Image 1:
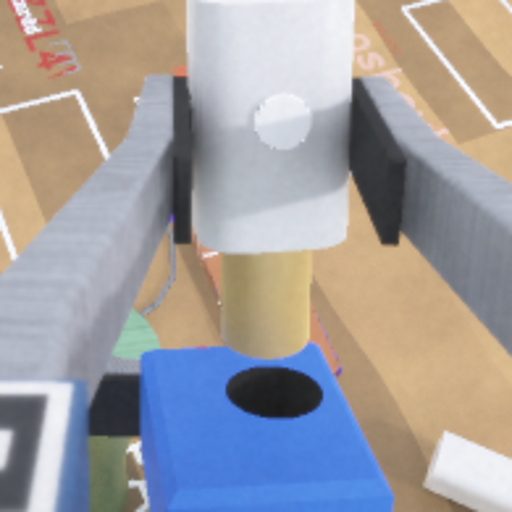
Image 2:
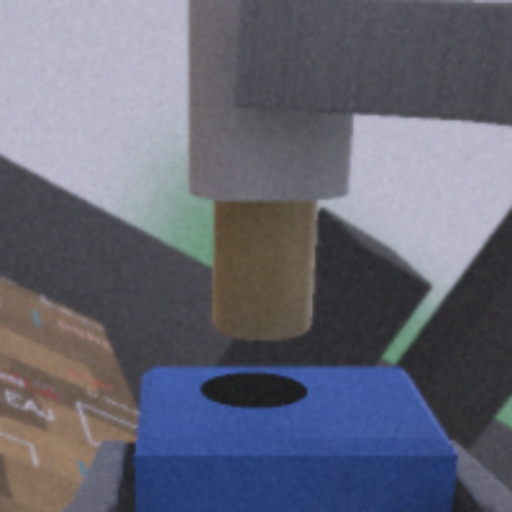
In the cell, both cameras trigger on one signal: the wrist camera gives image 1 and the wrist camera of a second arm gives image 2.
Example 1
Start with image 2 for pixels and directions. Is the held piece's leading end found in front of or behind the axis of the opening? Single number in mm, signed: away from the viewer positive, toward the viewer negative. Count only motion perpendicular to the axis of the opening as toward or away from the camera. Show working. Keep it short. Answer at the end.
Image 2: tip at (261, 326), opening at (253, 389)
Image 1: tip at (265, 337), opening at (274, 391)
Let g be the gap along the axis, d the offset away from image 2's camera, and s the offset to the right in image 2
s ≈ 0.9 mm
In image 2 it looks 9.0 mm out along the axis: 0.94 g + 0.33 d = 9.0
In image 1 it looks -1.8 mm across the axis (right is positive): 0.99 d + 0.15 s = -1.8
Solving: g = 10.3 mm, d = -2.0 mm
Answer: -2.0
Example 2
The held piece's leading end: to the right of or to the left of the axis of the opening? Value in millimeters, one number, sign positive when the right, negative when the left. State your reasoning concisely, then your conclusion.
Tip at (261, 326), opening at (253, 389)
Gap along the axis ≈ 10.3 mm
Pushed straight in, it lands at (259, 394)
Its miss has a component of 5.9 px to the right
Scale that way ≈ 6.78 px/mm
Offset = 5.9 / 6.78 = 0.9 mm
Answer: 0.9
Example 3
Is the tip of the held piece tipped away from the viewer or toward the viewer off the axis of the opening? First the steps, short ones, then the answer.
If it were straight, the held piece would be seen about 74° from end-on
It's seen about 72° from end-on
Its tail end leans 74 - 72 = 2° toward the viewer, so its tip points away from the viewer
Answer: Away
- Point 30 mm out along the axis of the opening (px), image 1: (281, 221)
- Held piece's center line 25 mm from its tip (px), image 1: (266, 191)
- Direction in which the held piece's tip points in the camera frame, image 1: [0.02, 0.96, 0.29]
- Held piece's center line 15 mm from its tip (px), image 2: (264, 219)
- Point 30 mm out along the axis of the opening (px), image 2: (260, 181)
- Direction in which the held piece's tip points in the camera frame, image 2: [0.01, 0.89, 0.45]
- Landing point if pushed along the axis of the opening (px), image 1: (262, 394)
